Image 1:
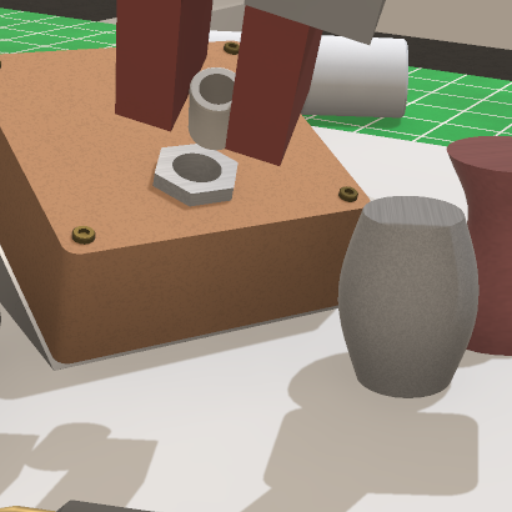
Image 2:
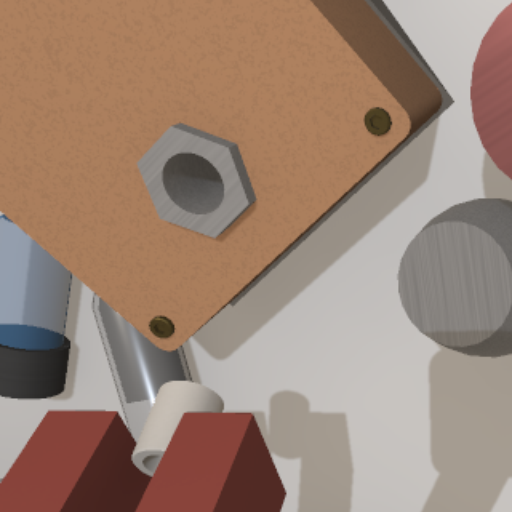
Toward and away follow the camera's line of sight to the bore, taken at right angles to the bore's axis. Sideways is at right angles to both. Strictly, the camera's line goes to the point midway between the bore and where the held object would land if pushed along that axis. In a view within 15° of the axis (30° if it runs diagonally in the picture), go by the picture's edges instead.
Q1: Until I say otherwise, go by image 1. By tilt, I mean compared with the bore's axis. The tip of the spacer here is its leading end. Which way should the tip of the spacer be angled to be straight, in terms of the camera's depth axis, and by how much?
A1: Toward the camera, 24°

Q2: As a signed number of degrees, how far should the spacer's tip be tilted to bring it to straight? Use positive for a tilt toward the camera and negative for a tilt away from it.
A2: +24°

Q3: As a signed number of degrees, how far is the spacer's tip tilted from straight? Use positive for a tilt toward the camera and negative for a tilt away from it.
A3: -24°

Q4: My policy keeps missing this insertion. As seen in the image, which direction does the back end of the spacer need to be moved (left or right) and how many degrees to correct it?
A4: Right, 3 degrees

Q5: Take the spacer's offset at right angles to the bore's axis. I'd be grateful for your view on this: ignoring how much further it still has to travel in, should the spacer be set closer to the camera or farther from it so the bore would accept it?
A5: farther

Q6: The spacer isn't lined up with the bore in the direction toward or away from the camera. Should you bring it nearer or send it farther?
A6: Farther
